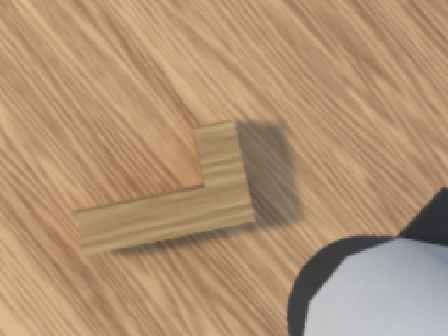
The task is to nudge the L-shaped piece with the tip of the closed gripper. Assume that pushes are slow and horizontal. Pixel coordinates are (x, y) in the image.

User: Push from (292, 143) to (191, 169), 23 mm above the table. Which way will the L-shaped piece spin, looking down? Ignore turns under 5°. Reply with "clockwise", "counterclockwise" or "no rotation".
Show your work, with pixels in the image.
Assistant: In the image, it goes mostly left.
The center of mass is at (177, 199).
The push's line passes above the center of mass.
Pushing left, above the center of mass, turns it counterclockwise.
Answer: counterclockwise
